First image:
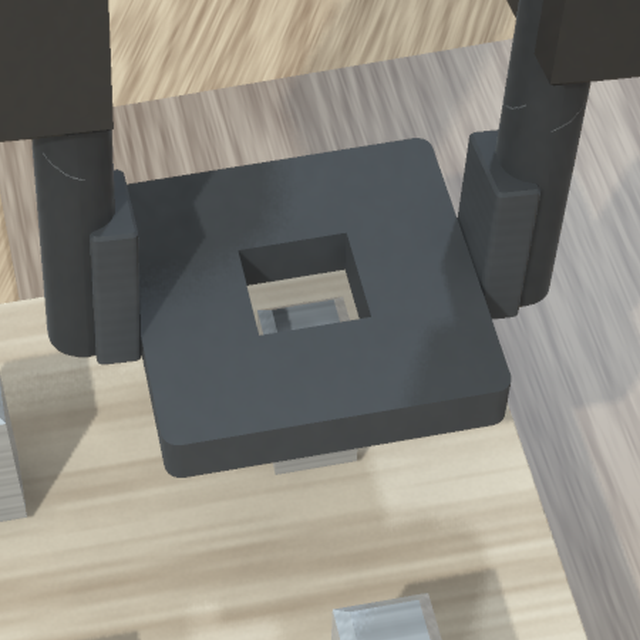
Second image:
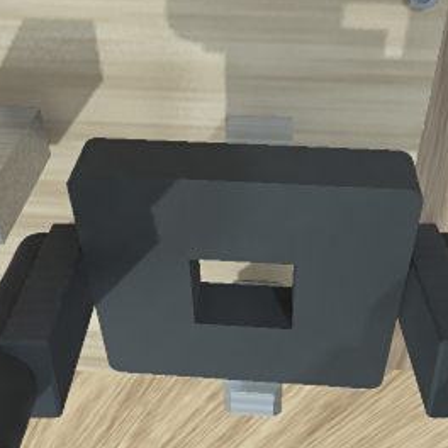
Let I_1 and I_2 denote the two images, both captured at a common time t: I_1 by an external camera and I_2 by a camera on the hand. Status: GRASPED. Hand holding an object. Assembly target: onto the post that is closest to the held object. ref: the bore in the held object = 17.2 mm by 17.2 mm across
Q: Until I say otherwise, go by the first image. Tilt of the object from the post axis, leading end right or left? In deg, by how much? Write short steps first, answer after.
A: Leading end at (303, 319)
10 mm back along its center line: (303, 277)
If it were straight, that would be at (303, 277)
The difference has a component of 0.1 px right
At about 6.57 px/mm, that's 0.1 / 6.57 = 0.0 mm
Its back end leans asin(0.0 / 10) = 0° that way
Final answer: 0°

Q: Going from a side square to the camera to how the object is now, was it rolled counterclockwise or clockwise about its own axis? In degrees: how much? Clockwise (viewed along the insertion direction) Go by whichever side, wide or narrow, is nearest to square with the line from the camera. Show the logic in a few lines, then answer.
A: Across its leading end, its midline runs from (139, 346) to (465, 292)
Square to the camera, that would run from (138, 318) to (470, 320)
So it's rolled about 12° counterclockwise
Final answer: 12° counterclockwise

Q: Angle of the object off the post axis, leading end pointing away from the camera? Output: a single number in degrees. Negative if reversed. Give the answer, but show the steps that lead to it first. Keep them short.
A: Leading end at (303, 319)
10 mm back along its center line: (303, 277)
If it were straight, that would be at (303, 277)
The difference has a component of 0.1 px closer to the camera
At about 5.03 px/mm, that's 0.1 / 5.03 = 0.0 mm
Its back end leans asin(0.0 / 10) = 0° that way
Final answer: 0

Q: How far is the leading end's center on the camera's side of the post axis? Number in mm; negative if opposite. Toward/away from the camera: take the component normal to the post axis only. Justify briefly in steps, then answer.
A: The first image: leading end at (303, 319), post at (309, 328)
The second image: leading end at (246, 253), post at (252, 241)
Let g be the gap along the axis, d the offset away from the first image's camera, and s the offset to the right in the first image
s ≈ -1.0 mm
In the first image it looks 1.4 mm out along the axis: 0.63 g + 0.78 d = 1.4
In the second image it looks 2.2 mm out along the axis: 0.76 g - 0.64 d + 0.11 s = 2.2
Solving: g = 2.7 mm, d = -0.4 mm
Final answer: 0.4

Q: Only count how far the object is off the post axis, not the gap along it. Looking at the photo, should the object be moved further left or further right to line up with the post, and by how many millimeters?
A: Further right, 1.0 mm

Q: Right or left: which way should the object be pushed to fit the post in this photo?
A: It should be pushed to the right.
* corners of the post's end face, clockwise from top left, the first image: (271, 309), (333, 299), (347, 348), (284, 358)
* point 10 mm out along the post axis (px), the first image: (310, 287)
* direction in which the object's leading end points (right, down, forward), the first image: [0.05, 0.53, 0.85]
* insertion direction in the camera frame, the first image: [0.05, 0.53, 0.85]
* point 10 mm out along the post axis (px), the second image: (249, 288)
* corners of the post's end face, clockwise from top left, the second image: (224, 221), (281, 224), (279, 261), (226, 258)
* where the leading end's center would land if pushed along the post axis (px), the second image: (247, 242)
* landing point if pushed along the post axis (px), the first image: (303, 330)

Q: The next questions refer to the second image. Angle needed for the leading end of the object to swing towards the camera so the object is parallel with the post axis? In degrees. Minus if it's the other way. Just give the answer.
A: 0
